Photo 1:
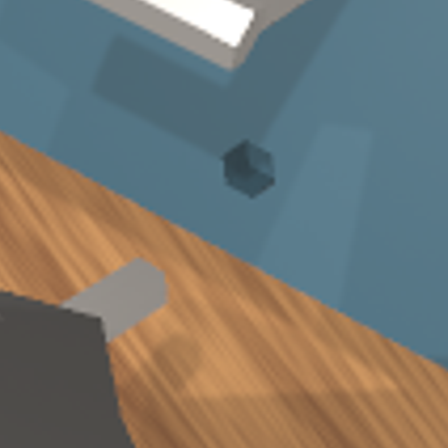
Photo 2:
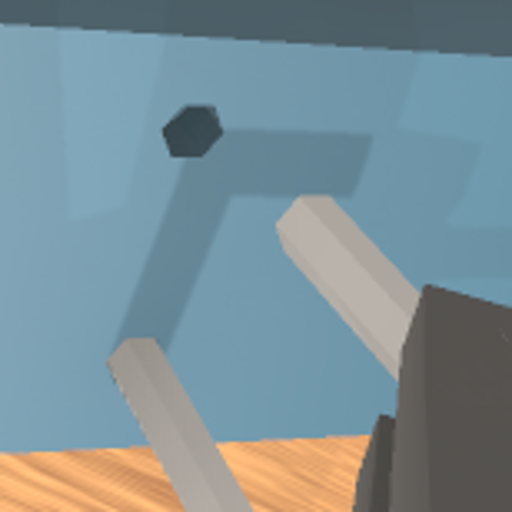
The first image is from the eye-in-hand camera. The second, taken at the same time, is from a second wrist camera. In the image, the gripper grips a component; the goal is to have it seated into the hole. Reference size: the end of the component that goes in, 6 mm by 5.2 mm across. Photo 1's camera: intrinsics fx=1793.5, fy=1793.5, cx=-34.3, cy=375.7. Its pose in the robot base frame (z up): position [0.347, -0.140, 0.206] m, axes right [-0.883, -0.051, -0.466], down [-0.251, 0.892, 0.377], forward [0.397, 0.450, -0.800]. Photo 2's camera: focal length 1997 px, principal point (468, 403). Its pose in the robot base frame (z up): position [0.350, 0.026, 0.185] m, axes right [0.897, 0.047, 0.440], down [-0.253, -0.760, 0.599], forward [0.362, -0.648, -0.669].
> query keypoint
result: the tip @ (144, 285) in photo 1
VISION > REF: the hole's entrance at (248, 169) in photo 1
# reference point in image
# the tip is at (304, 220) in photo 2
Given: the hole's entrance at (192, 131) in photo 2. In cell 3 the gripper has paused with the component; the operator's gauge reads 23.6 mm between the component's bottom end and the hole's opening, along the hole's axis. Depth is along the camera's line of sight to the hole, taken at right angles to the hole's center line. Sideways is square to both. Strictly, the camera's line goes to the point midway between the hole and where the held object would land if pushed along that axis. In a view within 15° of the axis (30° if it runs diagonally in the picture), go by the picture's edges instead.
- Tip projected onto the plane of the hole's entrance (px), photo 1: (229, 210)
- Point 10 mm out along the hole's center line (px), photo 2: (231, 188)
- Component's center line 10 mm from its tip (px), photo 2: (362, 285)
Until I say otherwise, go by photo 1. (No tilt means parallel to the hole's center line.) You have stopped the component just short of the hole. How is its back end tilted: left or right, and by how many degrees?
Left, 6°
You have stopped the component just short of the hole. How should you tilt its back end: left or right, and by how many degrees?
Right, 6°
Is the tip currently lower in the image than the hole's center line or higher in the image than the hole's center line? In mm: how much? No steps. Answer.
Lower, 5 mm
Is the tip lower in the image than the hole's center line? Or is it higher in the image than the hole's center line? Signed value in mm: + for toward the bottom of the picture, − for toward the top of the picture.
5
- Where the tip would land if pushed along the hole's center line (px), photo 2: (205, 81)
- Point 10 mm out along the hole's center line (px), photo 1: (214, 197)
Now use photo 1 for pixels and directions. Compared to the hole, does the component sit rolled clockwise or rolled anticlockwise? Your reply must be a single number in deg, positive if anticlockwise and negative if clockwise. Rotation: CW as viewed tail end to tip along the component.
0
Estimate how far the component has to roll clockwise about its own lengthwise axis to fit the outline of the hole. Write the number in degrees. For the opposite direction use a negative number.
0
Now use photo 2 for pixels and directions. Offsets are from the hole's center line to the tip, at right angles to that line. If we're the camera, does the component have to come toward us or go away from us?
away from us
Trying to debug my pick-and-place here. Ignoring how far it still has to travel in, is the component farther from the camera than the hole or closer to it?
Closer
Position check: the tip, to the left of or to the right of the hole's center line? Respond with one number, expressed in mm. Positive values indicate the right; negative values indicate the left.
4
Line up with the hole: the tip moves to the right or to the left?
Left
